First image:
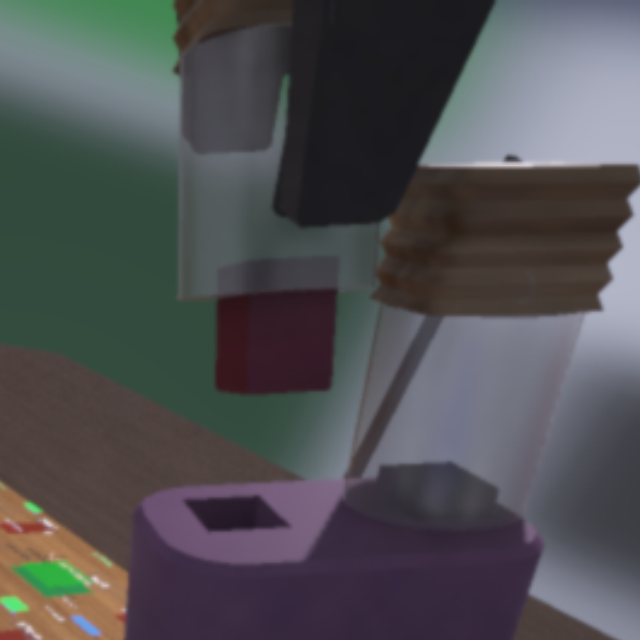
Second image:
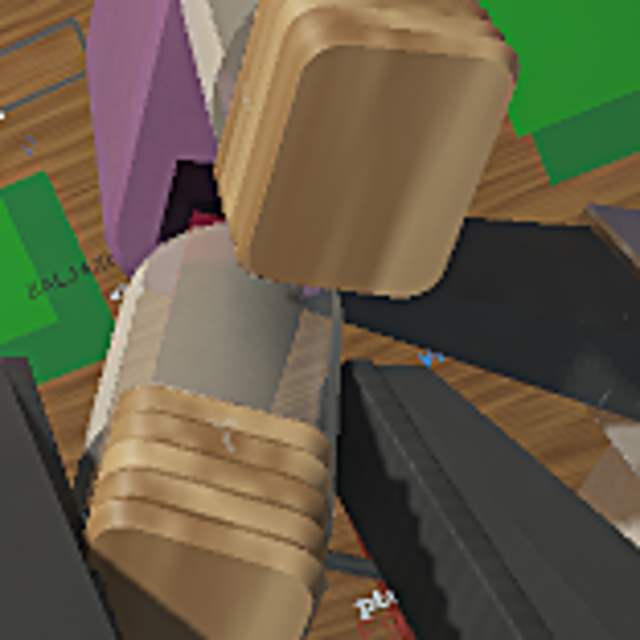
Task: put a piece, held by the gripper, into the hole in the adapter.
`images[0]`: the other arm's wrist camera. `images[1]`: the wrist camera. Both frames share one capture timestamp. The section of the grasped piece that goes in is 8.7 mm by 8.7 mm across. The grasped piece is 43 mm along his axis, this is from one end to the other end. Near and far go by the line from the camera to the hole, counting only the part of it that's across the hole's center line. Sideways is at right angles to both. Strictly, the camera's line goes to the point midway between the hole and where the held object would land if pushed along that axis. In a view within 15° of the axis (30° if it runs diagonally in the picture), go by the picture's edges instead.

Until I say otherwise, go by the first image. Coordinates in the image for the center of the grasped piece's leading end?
(270, 390)

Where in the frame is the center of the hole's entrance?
(234, 512)

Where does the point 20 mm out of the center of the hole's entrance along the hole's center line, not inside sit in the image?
(259, 325)

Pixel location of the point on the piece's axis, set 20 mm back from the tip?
(278, 179)

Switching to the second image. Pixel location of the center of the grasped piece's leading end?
(237, 265)

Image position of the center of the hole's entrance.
(218, 208)

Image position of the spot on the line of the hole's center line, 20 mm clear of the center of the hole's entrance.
(250, 338)

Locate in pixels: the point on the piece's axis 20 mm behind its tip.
(213, 412)

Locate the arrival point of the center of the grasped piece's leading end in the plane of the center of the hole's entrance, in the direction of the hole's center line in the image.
(217, 185)

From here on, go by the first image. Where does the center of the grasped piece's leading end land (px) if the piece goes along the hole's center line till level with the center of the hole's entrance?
(253, 509)

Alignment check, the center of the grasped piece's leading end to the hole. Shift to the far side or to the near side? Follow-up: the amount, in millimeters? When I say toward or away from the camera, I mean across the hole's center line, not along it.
1.5 mm to the near side

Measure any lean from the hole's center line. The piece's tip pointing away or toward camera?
toward

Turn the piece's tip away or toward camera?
away

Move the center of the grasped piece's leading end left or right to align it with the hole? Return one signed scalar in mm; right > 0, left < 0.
-1.9

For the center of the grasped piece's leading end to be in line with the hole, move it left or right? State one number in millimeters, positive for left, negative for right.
+1.9

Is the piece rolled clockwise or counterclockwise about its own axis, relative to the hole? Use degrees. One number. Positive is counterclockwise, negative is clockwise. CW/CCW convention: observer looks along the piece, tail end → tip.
0

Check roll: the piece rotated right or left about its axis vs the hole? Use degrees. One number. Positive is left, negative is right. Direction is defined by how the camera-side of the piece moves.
0

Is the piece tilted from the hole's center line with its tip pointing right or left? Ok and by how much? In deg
6° right

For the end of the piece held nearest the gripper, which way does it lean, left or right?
left

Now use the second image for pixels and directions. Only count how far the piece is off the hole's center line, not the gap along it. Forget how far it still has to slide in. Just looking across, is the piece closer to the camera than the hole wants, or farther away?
closer
